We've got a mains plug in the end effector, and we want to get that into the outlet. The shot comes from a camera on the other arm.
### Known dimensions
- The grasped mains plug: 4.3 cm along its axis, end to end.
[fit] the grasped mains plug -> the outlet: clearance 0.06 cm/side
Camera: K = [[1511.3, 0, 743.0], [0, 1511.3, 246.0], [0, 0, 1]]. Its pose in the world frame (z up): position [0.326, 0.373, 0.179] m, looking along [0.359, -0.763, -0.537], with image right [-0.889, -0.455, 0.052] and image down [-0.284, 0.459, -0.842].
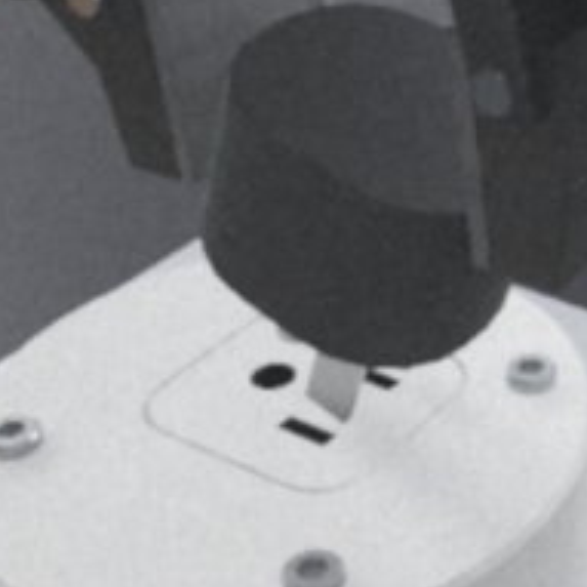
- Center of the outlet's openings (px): (308, 390)
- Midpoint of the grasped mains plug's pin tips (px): (329, 359)
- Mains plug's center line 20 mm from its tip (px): (360, 250)
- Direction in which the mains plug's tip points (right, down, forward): [-0.36, 0.70, 0.62]
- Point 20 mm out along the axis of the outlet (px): (291, 260)
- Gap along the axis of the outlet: 3.8 mm
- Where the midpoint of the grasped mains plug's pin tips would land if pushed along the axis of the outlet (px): (332, 383)
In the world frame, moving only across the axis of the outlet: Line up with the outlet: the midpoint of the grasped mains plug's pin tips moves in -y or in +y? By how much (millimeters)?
+y, 2.7 mm
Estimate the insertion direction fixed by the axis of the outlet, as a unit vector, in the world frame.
[0.00, 0.00, -1.00]
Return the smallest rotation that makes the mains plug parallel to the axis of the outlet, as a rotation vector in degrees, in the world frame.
[0, 20, 0]
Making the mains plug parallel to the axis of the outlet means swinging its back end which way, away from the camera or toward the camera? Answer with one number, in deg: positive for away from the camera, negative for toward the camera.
+14
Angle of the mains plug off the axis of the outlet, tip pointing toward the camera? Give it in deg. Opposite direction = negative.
-14
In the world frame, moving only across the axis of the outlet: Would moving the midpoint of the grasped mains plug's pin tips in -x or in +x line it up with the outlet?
+x
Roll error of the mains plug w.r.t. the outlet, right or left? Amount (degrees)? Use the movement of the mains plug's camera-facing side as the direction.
0°
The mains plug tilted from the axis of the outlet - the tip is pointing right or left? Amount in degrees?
Left, 14°
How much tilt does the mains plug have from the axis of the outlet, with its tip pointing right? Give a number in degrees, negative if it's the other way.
-14
